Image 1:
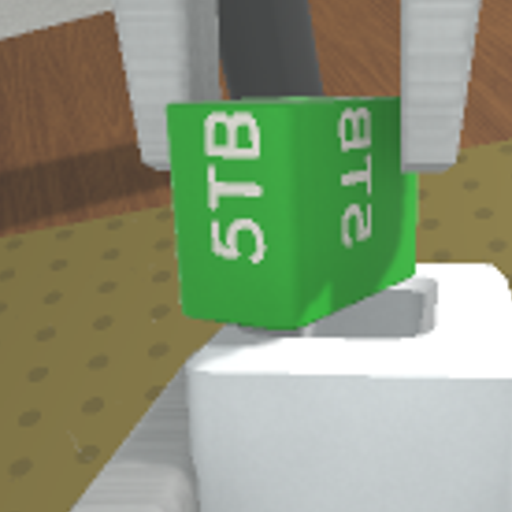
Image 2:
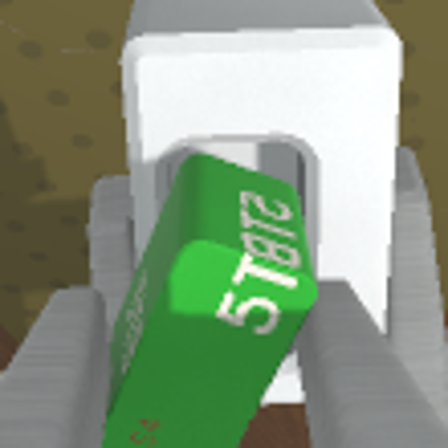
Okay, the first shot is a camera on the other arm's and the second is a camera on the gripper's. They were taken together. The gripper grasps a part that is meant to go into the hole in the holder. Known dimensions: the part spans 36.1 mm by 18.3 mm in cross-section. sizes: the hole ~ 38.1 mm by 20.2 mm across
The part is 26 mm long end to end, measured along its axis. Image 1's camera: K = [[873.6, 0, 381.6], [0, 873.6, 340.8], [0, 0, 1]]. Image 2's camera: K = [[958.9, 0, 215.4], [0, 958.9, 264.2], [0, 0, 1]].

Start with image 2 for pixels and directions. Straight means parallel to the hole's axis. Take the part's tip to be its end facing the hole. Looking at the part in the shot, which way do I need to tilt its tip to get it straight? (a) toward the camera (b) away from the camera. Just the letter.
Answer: b

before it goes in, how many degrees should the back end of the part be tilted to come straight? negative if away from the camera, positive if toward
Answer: +2.6°

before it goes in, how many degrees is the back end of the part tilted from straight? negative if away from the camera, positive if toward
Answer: -2.6°

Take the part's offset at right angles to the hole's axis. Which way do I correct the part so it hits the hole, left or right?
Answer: right

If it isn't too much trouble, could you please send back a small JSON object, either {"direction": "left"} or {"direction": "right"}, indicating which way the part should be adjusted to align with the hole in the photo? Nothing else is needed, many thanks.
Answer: {"direction": "right"}

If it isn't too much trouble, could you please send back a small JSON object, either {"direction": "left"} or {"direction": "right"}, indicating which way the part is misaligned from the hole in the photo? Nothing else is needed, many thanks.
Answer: {"direction": "left"}

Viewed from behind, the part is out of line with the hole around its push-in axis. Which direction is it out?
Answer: Clockwise

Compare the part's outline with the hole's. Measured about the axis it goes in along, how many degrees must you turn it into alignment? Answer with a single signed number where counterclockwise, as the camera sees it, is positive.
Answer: +23.4 degrees

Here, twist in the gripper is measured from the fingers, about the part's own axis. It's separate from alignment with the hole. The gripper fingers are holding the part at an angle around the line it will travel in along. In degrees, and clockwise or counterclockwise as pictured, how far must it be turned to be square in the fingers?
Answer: 23.4 degrees, counterclockwise
